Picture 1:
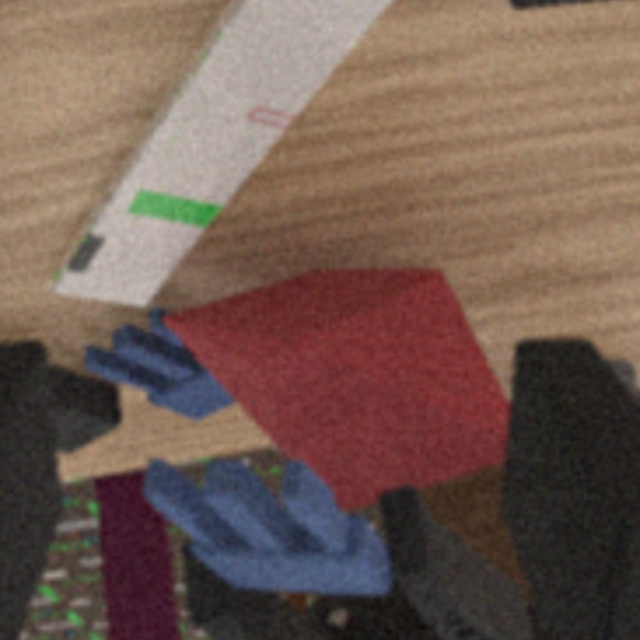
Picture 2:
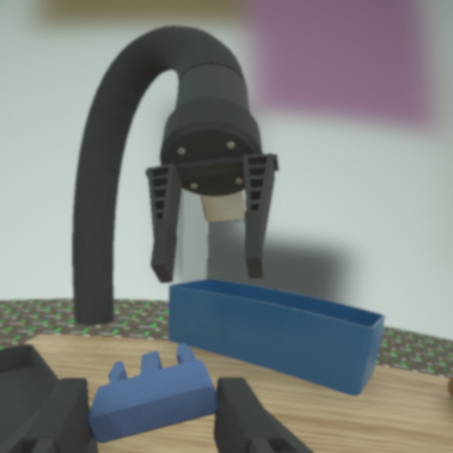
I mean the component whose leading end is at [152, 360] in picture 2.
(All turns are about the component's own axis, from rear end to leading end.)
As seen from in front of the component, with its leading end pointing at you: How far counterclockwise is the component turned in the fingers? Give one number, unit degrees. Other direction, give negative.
-16
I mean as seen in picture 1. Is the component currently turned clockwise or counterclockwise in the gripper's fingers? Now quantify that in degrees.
16° clockwise
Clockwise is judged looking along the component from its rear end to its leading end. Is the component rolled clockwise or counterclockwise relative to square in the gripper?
counterclockwise
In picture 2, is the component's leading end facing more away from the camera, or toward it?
away
